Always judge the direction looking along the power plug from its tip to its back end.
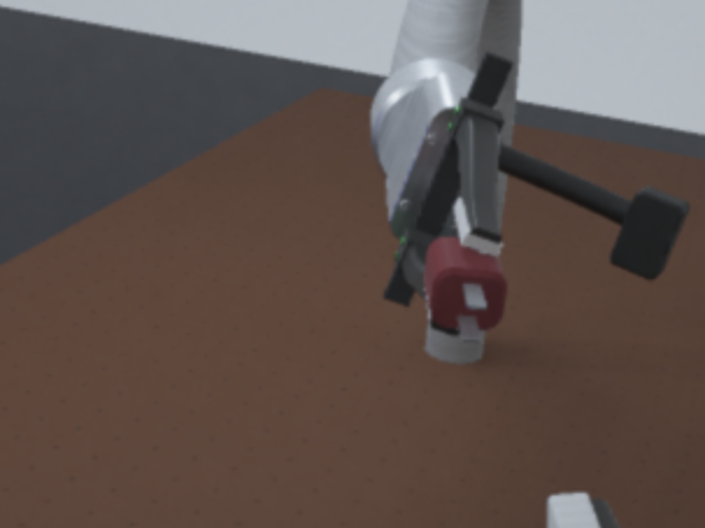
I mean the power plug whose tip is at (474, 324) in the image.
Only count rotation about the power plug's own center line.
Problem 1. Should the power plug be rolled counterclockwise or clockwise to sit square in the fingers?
Clockwise
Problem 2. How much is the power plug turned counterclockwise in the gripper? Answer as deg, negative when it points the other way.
15
